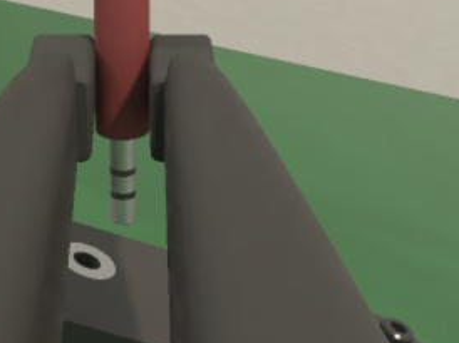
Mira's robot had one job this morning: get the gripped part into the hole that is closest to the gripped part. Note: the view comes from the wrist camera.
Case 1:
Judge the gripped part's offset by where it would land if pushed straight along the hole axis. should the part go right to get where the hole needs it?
no

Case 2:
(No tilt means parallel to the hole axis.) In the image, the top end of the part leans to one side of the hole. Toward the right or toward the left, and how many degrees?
Toward the left, 21°

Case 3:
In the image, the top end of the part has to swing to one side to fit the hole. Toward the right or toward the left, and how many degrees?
Toward the right, 21°
